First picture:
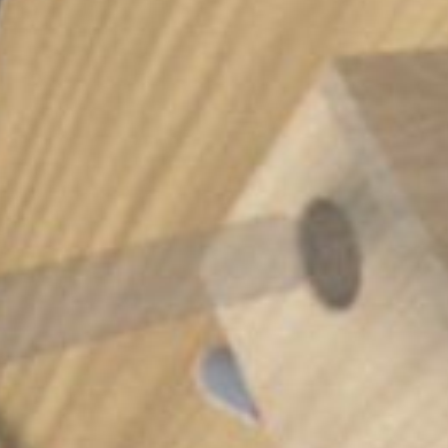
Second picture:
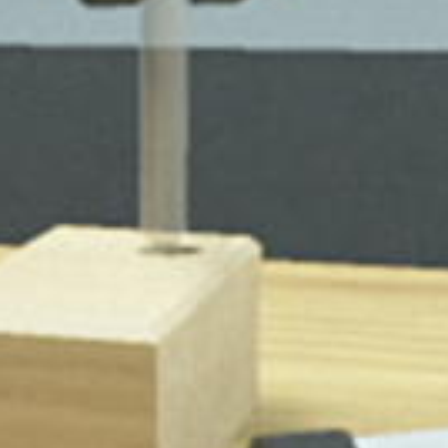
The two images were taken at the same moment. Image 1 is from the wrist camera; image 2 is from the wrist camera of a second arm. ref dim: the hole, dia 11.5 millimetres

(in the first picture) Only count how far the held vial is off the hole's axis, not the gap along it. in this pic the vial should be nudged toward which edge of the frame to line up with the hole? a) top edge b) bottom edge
b

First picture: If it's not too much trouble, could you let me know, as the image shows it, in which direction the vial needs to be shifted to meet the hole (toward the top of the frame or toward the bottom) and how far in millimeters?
Toward the bottom of the frame, 1.3 mm

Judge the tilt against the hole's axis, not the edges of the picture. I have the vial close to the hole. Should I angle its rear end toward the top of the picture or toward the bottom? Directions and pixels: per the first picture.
Top

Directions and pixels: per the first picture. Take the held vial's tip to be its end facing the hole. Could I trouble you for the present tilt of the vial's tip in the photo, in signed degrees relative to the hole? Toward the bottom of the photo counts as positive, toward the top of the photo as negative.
-4.2°

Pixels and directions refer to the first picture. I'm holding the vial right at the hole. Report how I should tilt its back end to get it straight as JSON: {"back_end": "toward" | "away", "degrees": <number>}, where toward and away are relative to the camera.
{"back_end": "away", "degrees": 4.7}

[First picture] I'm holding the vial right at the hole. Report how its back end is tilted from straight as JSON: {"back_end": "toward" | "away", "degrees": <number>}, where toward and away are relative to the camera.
{"back_end": "toward", "degrees": 4.7}

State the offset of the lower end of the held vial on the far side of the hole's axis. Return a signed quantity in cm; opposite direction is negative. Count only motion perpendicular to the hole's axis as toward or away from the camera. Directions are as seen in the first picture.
0.26

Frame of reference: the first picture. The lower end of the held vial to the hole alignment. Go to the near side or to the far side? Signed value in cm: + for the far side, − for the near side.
-0.26
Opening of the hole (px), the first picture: [326, 255]
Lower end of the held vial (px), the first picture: [308, 245]
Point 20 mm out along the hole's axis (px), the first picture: [156, 280]
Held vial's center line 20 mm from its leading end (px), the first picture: [151, 283]
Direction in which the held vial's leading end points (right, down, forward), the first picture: [0.90, -0.11, 0.43]
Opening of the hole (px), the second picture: [168, 249]
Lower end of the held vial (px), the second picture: [162, 245]
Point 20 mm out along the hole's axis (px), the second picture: [168, 138]
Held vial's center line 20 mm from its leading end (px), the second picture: [163, 137]
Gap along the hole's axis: 0.02 cm
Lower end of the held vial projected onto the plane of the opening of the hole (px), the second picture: [162, 246]
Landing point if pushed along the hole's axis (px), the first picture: [310, 245]

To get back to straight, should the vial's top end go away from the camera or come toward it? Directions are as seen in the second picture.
Away

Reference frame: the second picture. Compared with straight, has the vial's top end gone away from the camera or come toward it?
Toward

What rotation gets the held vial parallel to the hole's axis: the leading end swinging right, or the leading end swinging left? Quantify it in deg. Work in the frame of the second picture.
Right, 0.6°
